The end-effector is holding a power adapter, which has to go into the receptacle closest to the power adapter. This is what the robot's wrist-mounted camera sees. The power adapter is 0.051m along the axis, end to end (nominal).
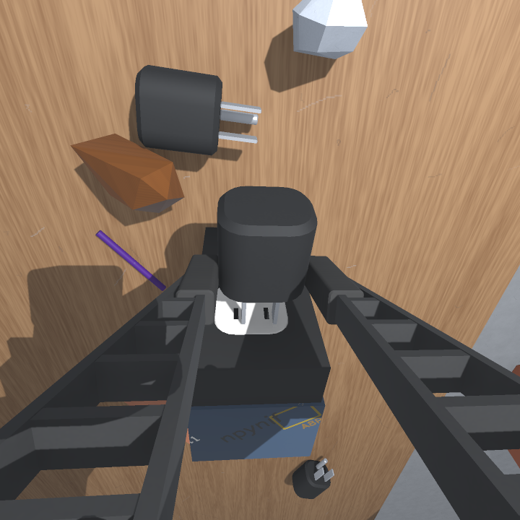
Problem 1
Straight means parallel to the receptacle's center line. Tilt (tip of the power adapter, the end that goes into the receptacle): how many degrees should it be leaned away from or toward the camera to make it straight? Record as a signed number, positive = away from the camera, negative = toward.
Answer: -6°
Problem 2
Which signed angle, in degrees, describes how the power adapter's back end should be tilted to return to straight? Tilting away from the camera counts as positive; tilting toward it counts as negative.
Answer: +6°
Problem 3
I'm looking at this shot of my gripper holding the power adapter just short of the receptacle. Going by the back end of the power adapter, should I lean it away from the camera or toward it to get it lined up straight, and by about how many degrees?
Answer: Away from the camera, 6°
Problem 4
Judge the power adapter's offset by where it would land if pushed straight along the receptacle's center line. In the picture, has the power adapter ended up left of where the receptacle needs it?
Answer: No
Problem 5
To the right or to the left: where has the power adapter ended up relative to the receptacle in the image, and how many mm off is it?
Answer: To the right, 3.2 mm
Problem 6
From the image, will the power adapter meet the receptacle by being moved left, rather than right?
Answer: Yes
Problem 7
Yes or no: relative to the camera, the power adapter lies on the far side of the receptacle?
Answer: No
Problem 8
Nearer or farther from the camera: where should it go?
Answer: farther
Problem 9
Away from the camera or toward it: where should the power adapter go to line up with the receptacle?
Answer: Away from it
